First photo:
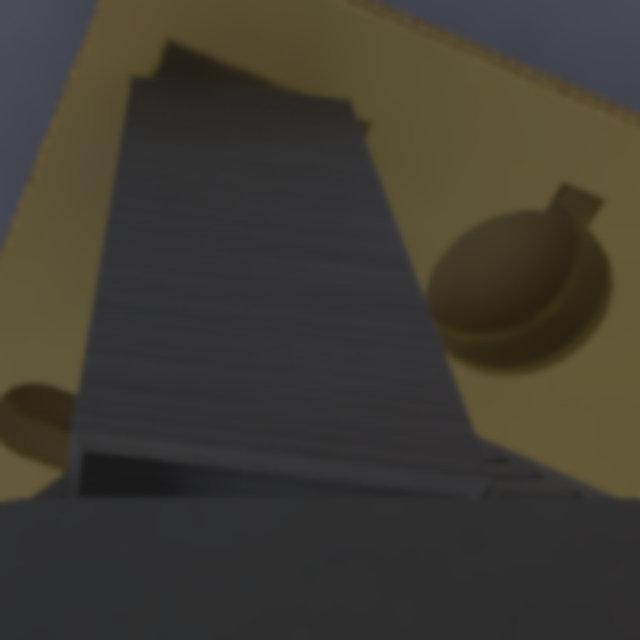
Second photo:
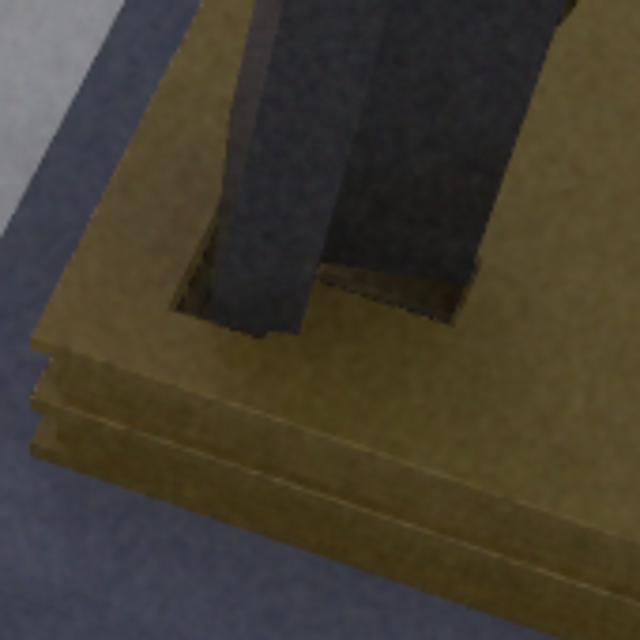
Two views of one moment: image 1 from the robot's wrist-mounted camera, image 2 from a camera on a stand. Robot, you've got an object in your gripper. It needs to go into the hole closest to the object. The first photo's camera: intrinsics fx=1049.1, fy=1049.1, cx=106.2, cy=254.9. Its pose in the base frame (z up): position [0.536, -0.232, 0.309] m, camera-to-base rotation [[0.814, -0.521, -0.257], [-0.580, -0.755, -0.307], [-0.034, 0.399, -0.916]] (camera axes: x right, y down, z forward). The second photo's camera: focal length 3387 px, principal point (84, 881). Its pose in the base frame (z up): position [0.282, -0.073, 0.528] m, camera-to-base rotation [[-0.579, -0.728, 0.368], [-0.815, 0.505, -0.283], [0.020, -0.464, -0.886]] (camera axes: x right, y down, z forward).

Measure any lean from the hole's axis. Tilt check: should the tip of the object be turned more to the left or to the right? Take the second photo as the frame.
right

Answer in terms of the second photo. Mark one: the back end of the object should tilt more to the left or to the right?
left

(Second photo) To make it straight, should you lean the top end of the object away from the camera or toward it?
away

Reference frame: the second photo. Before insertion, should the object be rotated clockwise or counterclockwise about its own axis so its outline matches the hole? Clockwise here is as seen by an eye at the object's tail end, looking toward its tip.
clockwise

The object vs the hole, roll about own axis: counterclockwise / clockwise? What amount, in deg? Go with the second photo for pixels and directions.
16° counterclockwise

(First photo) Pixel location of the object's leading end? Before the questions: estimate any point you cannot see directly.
(224, 183)

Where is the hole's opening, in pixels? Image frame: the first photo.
(223, 179)

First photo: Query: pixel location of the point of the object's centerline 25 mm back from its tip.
(228, 248)

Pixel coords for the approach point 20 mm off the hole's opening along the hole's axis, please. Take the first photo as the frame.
(231, 220)

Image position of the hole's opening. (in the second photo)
(341, 251)

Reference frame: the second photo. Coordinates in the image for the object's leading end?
(342, 240)

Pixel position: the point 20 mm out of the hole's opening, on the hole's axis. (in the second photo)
(353, 162)

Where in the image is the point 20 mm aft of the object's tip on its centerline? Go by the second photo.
(366, 156)

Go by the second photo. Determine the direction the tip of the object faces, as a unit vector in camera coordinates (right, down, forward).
[-0.10, 0.42, 0.90]

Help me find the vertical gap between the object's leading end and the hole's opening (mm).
2.4

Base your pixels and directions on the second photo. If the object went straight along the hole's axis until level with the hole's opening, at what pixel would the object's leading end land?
(341, 250)

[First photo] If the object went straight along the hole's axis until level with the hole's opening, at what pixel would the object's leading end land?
(223, 179)

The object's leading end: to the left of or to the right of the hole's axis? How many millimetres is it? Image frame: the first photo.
0.0 mm
